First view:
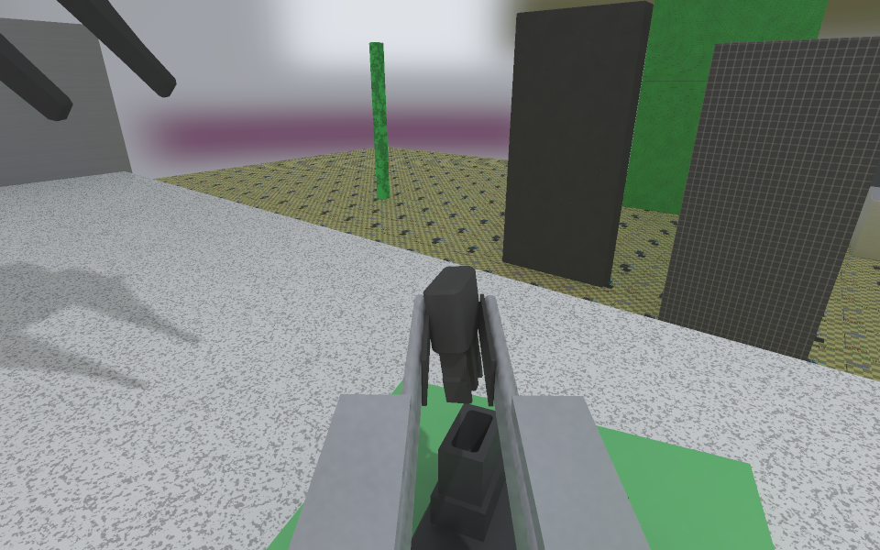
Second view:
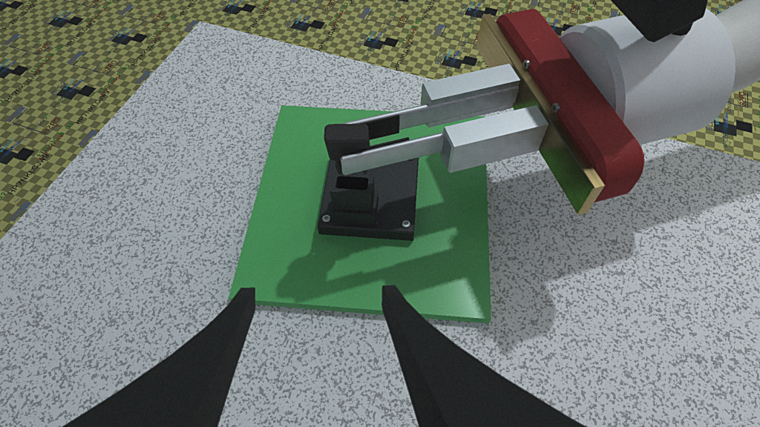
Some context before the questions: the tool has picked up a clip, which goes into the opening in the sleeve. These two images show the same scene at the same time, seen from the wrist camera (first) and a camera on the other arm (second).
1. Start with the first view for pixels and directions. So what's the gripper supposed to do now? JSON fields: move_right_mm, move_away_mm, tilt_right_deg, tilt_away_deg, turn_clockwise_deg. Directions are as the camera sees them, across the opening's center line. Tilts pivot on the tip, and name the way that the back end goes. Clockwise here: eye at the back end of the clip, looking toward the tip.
{"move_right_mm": 2.8, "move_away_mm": 1.2, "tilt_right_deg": 8, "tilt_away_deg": -3, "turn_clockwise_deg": 5}
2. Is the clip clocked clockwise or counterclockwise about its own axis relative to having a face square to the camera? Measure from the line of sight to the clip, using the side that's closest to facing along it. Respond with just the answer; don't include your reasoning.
Clockwise
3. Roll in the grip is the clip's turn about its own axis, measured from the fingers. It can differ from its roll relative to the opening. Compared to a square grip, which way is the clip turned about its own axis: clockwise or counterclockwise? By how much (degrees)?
17 degrees clockwise
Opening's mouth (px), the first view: (472, 430)
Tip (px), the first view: (465, 388)
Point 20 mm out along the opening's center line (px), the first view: (474, 379)
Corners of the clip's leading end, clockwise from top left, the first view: (460, 373), (483, 374), (471, 404), (446, 402)
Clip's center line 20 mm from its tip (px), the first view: (457, 331)
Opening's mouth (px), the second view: (352, 182)
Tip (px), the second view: (352, 168)
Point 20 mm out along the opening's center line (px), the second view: (349, 162)
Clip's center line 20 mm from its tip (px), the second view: (349, 149)
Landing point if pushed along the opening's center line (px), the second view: (354, 186)
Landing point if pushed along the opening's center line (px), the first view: (464, 432)
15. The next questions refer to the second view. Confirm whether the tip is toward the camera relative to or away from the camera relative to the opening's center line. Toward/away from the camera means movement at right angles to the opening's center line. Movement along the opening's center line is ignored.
Toward
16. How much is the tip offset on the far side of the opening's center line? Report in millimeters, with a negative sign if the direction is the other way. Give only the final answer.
-2.7
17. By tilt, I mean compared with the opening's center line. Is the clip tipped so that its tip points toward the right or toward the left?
Its tip points toward the right.
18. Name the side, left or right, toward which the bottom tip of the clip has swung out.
right
